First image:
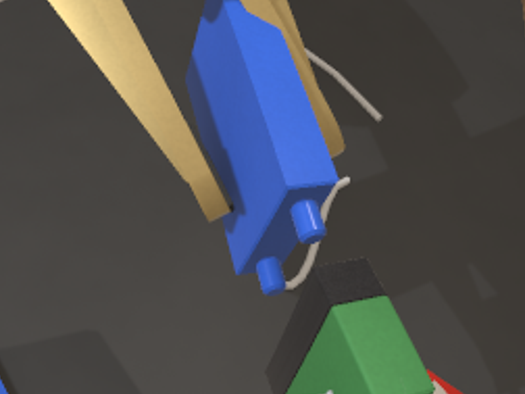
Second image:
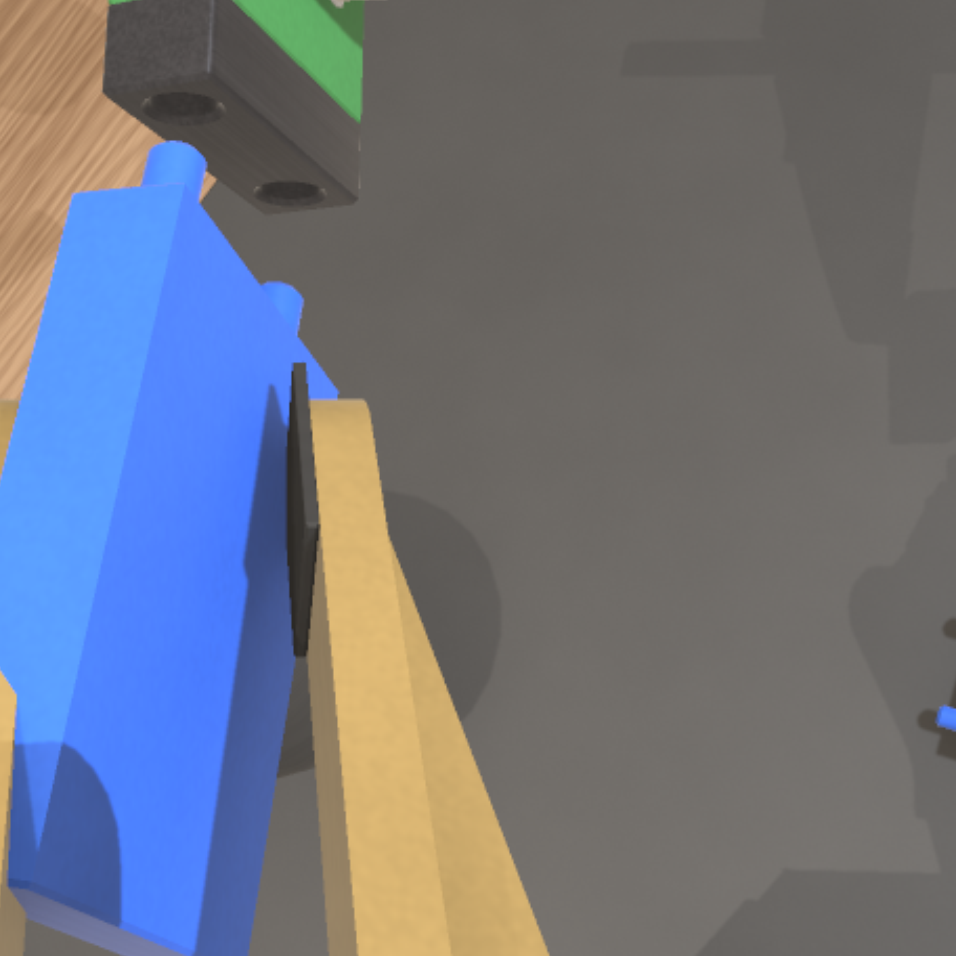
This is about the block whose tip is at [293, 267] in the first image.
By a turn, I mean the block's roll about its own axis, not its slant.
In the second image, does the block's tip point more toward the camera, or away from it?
Away
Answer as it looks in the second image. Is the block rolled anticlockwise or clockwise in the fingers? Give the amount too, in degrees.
Anticlockwise, 25°
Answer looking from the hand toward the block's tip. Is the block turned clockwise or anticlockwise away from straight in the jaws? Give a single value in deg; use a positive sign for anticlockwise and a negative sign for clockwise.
+25
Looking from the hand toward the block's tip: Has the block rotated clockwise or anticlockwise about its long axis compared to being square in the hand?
Anticlockwise
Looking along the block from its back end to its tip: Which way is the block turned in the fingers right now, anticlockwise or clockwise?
Anticlockwise
